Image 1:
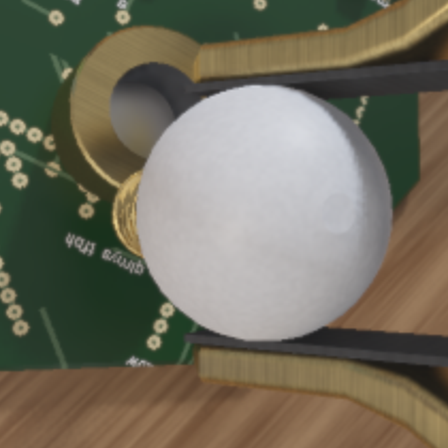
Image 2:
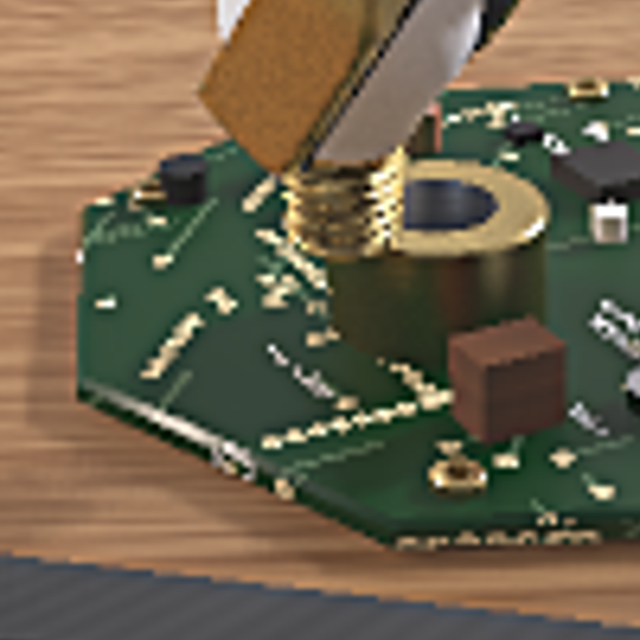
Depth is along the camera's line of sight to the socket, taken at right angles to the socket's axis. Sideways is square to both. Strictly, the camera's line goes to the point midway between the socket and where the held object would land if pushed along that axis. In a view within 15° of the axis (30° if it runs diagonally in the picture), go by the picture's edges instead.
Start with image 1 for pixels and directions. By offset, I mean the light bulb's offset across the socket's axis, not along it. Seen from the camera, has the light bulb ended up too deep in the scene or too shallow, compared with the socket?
Too shallow
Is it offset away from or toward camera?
Toward
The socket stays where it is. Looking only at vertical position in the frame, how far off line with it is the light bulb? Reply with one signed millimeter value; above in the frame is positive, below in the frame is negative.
-12.0 mm
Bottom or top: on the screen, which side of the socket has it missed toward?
bottom
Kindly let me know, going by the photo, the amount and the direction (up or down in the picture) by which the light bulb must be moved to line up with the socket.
Up, 12.0 mm
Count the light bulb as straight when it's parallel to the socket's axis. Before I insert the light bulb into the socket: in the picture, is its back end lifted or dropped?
Dropped
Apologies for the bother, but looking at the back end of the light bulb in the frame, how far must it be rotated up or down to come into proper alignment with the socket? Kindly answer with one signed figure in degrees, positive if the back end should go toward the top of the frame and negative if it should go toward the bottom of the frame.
+6°
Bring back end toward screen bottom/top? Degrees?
Toward screen top, 6°
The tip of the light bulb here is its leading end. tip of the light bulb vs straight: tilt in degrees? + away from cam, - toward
-4°
